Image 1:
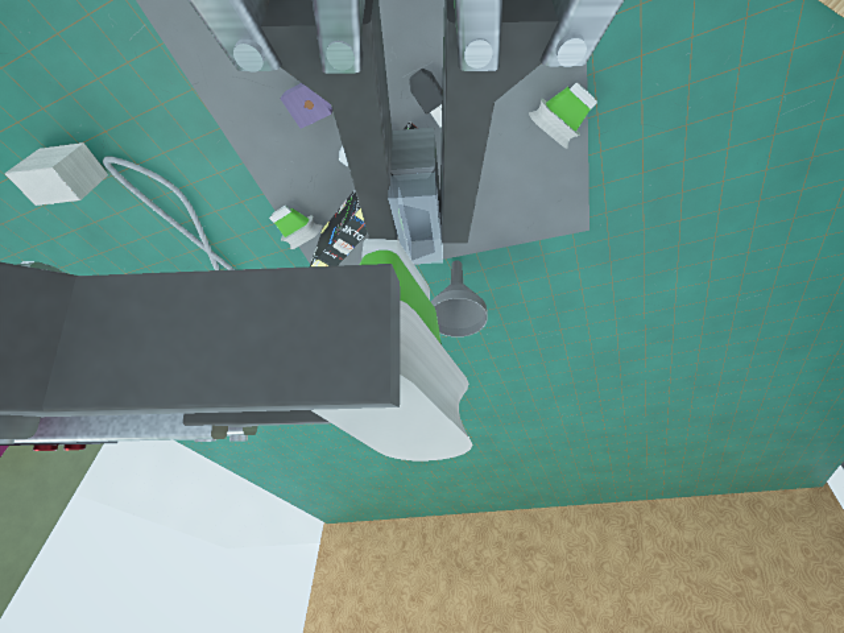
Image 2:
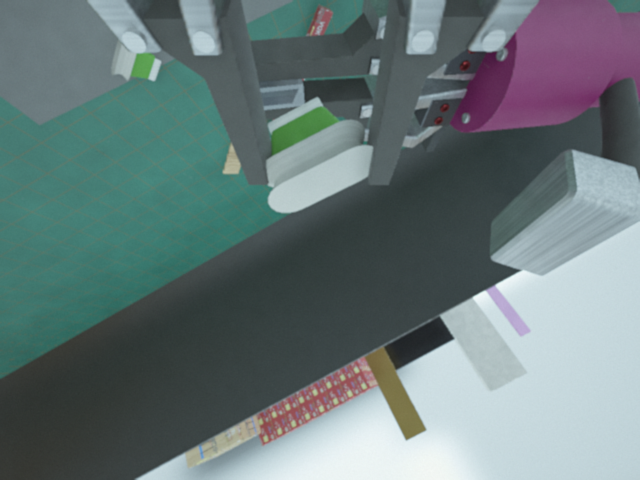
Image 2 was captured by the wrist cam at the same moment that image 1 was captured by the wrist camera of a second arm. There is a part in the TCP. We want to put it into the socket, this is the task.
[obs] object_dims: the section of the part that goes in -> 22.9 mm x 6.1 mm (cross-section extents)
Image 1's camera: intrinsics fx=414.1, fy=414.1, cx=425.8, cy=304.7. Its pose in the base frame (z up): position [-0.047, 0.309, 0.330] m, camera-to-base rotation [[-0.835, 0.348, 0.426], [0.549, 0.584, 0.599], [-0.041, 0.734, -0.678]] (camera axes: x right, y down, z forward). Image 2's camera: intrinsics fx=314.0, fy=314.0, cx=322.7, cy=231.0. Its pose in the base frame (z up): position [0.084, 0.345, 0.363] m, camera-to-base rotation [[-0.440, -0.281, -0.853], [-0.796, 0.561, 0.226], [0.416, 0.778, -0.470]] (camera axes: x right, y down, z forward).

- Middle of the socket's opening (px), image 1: (418, 234)
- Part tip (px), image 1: (402, 268)
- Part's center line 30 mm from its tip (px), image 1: (395, 392)
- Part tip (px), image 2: (295, 115)
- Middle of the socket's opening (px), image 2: (271, 98)
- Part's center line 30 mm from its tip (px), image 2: (318, 169)
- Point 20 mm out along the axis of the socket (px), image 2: (275, 130)
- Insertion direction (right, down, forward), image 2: [-0.15, -0.86, 0.49]
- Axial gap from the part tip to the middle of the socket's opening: 15.6 mm
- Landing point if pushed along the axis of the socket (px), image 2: (291, 90)
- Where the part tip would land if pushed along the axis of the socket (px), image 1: (403, 212)
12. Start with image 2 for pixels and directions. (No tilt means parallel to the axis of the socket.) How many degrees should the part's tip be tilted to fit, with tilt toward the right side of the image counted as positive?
10.3°
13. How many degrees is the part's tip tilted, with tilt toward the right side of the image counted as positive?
-10.3°
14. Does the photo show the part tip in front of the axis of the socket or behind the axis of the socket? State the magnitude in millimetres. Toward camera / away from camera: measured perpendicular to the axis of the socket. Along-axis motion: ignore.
In front, 2.8 mm
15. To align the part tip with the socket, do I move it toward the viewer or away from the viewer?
Away
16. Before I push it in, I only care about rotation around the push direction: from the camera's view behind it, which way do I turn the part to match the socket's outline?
Clockwise
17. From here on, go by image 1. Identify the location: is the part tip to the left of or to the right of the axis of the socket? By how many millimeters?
Left, 3.9 mm
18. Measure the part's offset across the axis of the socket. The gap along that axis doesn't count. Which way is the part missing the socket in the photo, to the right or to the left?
It's missing it to the left.
